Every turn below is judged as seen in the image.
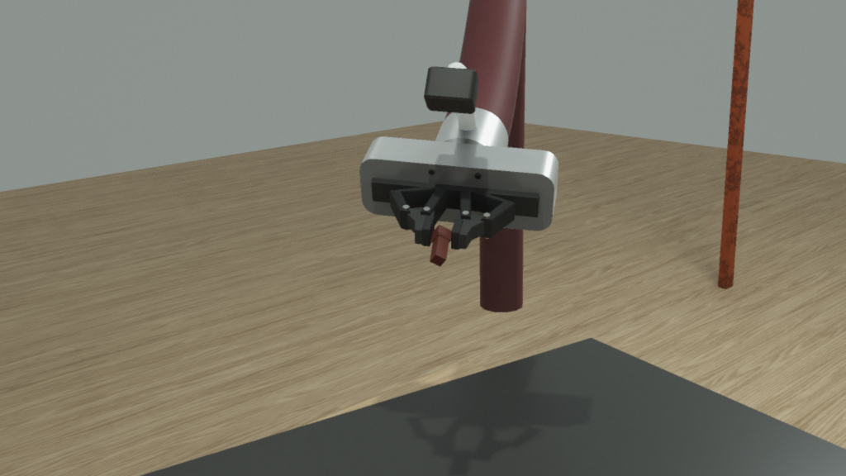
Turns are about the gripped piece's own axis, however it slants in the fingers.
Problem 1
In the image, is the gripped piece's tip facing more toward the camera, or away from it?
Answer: Toward
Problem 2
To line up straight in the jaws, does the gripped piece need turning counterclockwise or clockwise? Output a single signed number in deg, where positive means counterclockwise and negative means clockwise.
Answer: +31.9
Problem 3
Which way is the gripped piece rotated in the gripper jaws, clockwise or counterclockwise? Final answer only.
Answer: Clockwise
